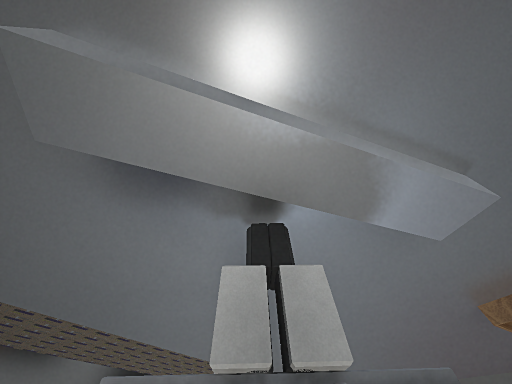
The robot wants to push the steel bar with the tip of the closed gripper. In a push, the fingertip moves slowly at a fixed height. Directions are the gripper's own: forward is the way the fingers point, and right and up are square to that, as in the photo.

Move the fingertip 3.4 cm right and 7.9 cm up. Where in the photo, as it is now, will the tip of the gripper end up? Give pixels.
[361, 105]

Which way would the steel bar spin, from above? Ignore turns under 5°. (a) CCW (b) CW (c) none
a
